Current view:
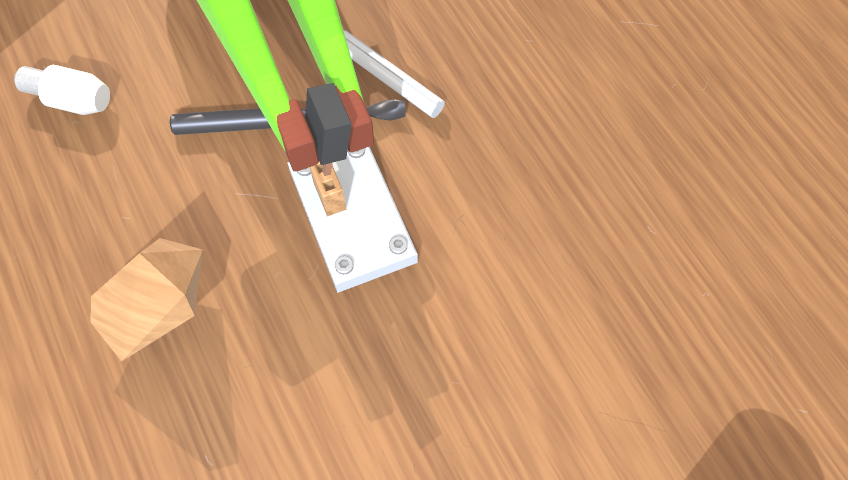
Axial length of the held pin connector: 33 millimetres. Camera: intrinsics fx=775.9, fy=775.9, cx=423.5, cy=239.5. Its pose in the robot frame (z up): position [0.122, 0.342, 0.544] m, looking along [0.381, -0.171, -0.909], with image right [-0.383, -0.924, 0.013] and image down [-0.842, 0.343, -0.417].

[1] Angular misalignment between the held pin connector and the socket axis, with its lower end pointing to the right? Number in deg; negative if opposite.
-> -10
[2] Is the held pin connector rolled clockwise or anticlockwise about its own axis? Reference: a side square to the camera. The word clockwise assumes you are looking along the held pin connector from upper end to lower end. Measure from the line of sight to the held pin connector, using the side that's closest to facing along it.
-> anticlockwise
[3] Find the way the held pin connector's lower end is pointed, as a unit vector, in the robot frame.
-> [0.00, 0.18, -0.98]
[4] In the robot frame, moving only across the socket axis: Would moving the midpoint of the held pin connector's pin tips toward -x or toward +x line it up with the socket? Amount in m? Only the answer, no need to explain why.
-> 0.001 m -x
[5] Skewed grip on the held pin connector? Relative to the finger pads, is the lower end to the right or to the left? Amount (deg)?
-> 10 deg left
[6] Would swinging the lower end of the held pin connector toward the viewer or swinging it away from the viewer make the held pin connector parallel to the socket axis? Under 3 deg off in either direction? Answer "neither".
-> neither
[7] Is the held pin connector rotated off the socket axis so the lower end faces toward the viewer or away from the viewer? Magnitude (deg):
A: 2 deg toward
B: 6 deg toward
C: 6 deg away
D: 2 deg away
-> A
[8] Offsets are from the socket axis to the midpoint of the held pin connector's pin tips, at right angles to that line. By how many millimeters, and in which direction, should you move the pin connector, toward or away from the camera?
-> 1 mm toward the camera
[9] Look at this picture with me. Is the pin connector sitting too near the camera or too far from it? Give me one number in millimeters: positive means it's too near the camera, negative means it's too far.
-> -1 mm
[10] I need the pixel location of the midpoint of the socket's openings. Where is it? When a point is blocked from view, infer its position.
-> (325, 175)
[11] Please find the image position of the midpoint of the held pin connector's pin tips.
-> (322, 163)
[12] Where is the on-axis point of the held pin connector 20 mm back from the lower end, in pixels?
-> (326, 130)
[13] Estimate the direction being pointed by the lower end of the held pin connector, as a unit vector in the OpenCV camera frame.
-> [-0.18, 0.47, 0.86]
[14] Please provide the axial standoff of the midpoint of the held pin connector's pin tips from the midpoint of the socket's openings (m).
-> 0.007
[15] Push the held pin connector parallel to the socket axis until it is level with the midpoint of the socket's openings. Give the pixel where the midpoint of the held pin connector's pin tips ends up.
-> (324, 174)
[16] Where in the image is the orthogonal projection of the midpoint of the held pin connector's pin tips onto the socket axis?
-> (323, 165)
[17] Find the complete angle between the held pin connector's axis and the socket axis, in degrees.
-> 10
